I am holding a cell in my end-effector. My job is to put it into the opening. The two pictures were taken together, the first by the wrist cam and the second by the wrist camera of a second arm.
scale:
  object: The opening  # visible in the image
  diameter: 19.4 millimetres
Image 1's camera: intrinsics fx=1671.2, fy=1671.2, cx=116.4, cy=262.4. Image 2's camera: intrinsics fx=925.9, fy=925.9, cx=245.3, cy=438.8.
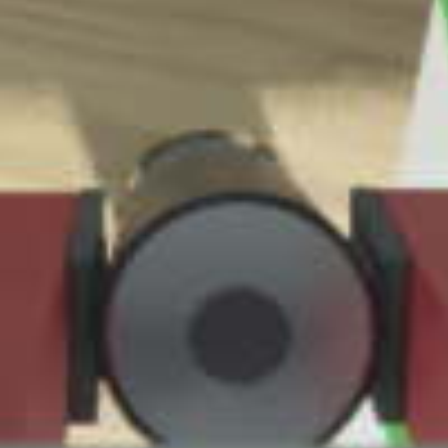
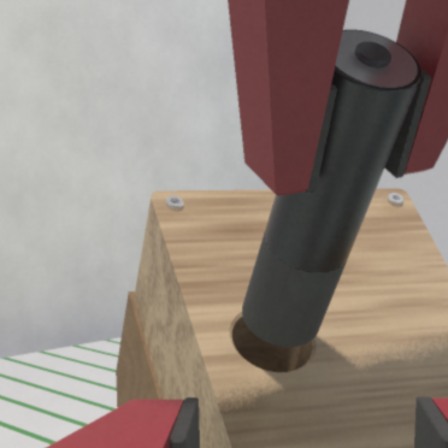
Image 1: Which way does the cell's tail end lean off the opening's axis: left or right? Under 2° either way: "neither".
neither
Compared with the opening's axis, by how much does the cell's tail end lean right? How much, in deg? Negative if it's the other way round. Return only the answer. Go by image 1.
0
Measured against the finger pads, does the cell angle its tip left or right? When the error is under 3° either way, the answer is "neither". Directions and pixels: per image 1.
neither
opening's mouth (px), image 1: (210,222)
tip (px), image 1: (212,228)
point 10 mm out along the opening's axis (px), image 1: (212,232)
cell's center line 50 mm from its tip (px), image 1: (230,299)
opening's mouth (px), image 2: (273,338)
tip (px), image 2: (280,318)
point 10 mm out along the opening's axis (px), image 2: (283,308)
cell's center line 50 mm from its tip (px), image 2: (346,131)
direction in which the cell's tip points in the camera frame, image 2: [-0.21, 0.59, 0.78]
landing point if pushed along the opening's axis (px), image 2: (273,338)
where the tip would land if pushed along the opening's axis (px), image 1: (210,221)
